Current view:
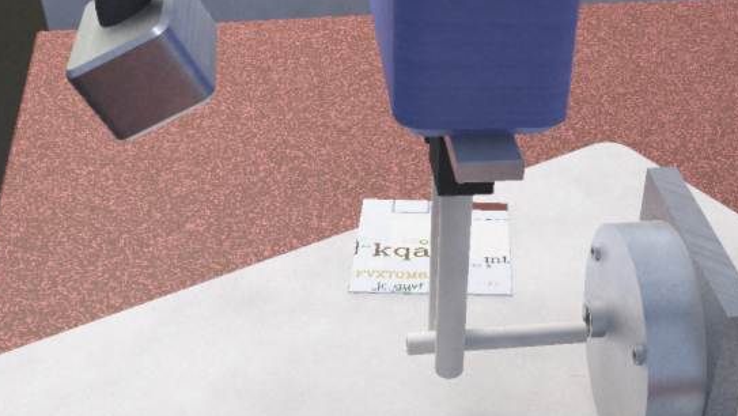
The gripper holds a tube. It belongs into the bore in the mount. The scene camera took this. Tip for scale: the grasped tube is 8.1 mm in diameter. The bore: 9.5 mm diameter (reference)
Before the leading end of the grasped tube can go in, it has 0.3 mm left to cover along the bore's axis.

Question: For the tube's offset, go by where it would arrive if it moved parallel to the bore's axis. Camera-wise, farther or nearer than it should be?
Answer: Farther
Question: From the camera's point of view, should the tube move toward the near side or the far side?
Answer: Toward the near side.
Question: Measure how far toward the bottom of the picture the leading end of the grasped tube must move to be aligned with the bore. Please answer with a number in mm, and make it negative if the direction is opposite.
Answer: -4.9
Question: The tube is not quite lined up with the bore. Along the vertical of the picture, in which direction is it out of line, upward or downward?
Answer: Downward
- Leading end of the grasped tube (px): [584, 331]
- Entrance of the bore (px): [586, 318]
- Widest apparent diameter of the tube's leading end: 22 px
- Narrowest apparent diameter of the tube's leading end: 6 px
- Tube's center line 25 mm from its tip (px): [518, 336]
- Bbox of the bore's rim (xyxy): [583, 305, 589, 331]
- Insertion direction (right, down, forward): [0.98, -0.06, 0.20]
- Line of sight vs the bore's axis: 76 degrees
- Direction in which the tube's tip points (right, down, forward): [0.97, -0.06, 0.23]
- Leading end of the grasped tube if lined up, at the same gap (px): [585, 318]
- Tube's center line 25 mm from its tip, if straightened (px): [517, 336]
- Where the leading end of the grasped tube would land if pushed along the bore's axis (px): [584, 331]
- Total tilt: 2 degrees
